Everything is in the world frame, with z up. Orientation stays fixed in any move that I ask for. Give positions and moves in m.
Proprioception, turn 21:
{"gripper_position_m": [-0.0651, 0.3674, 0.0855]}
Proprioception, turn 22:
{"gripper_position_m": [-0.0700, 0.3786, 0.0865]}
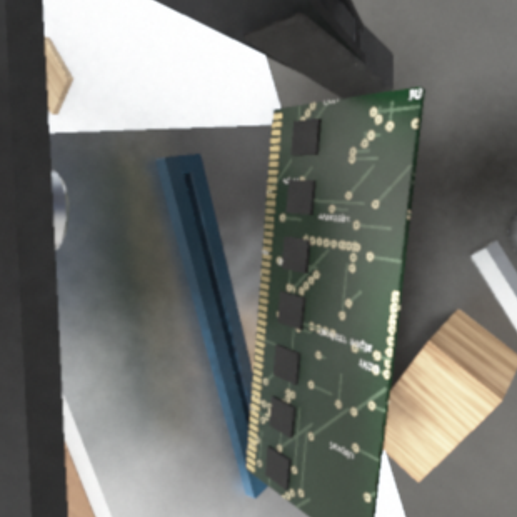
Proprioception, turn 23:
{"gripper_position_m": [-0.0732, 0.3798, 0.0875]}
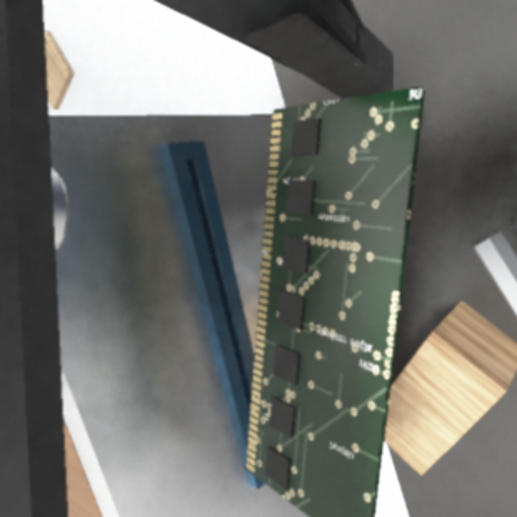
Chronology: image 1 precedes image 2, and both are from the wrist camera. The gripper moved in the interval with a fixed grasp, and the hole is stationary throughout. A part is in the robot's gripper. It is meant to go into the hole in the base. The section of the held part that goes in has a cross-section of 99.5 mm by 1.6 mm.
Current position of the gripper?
[-0.0732, 0.3798, 0.0875]
